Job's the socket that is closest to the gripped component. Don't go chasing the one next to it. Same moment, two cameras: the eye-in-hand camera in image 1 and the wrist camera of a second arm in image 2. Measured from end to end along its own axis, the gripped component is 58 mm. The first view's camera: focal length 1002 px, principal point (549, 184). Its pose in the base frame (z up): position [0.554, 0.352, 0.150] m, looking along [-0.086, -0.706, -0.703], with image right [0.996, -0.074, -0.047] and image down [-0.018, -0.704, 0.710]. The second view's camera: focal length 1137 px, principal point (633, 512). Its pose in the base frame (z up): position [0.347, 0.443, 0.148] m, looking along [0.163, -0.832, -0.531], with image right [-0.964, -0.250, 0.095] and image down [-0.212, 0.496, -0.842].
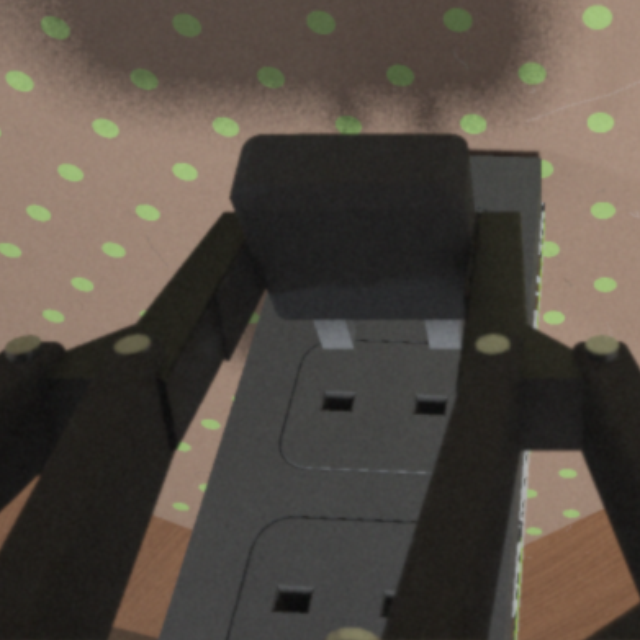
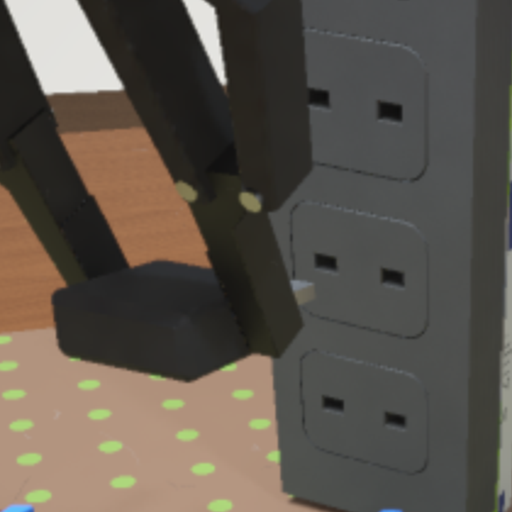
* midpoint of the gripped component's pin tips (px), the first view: (393, 341)
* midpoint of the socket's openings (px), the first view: (384, 403)
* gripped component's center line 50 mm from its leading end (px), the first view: (356, 191)
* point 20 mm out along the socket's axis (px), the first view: (373, 353)
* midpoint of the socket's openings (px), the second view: (359, 271)
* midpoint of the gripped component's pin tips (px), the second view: (269, 282)
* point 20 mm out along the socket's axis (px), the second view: (321, 293)
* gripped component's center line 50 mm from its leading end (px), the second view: (140, 329)
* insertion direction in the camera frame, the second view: [0.32, -0.48, 0.82]
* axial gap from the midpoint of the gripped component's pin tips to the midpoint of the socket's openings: 33.8 mm
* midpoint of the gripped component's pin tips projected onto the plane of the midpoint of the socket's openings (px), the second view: (337, 245)
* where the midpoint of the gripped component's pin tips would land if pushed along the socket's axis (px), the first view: (409, 427)
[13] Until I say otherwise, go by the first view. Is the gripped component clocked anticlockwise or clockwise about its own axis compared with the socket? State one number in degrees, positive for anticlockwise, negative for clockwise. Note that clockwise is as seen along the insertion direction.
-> 3
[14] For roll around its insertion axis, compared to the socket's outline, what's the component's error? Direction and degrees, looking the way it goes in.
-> Counterclockwise 3°
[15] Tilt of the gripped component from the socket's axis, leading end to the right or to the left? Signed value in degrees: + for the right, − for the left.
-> 2
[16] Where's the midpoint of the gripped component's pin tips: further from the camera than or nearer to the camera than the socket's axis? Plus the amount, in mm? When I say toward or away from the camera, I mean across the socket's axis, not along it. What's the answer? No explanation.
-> nearer, 8.2 mm
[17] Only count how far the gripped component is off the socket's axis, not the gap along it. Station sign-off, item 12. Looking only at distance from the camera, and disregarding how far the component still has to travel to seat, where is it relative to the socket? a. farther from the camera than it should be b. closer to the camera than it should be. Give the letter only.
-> b
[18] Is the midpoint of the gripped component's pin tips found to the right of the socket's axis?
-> yes
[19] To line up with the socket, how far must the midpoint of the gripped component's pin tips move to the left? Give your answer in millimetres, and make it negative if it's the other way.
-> 4.6
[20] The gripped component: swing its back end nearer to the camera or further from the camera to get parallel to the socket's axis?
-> further
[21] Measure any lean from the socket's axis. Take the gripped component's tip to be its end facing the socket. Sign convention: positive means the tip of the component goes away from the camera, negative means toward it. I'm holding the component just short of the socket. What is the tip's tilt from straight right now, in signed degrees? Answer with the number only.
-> 6
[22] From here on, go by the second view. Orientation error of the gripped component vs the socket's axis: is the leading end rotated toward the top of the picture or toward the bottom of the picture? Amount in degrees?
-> down, 5 deg
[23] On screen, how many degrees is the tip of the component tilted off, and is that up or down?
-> 5°, down
